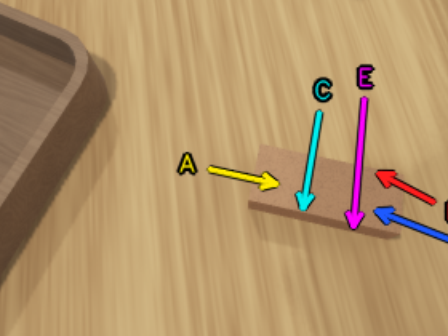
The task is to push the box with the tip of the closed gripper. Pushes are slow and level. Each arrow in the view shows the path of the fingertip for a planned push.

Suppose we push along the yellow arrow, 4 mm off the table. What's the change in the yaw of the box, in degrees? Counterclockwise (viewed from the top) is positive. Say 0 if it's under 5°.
0
